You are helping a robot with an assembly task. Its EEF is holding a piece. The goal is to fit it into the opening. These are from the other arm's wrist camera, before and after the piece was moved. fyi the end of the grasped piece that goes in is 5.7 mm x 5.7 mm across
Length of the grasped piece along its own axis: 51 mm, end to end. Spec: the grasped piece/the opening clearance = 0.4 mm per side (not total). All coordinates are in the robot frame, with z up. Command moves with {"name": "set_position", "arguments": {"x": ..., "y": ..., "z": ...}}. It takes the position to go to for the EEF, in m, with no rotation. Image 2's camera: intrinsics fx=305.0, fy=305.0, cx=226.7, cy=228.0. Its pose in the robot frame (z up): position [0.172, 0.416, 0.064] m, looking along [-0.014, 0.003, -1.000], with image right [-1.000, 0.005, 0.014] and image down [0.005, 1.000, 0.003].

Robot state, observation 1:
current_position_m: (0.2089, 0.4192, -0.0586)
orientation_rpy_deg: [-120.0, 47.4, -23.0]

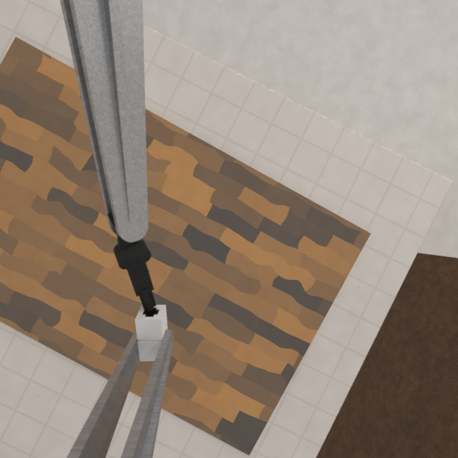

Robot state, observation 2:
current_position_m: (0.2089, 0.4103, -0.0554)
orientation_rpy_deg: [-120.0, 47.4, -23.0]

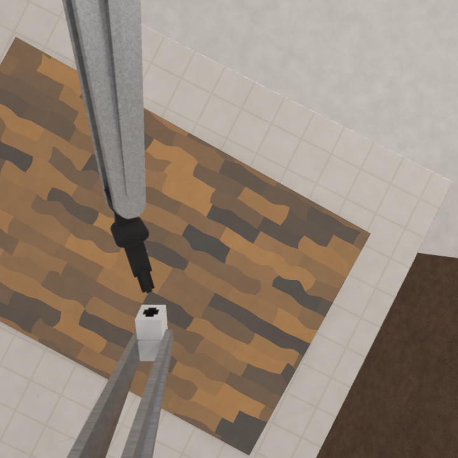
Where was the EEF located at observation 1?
(0.2089, 0.4192, -0.0586)
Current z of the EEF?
-0.0554
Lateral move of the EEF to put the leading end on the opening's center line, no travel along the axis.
{"name": "set_position", "arguments": {"x": 0.2077, "y": 0.4114, "z": -0.0525}}
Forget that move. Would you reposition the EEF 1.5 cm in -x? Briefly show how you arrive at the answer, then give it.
Now at (0.2089, 0.4103, -0.0554)
Move by (-0.0150, 0.0000, 0.0000)
x: 0.2089 - 0.0150 = 0.1939
y: 0.4103 + 0.0000 = 0.4103
z: -0.0554 + 0.0000 = -0.0554
Answer: {"name": "set_position", "arguments": {"x": 0.1939, "y": 0.4103, "z": -0.0554}}
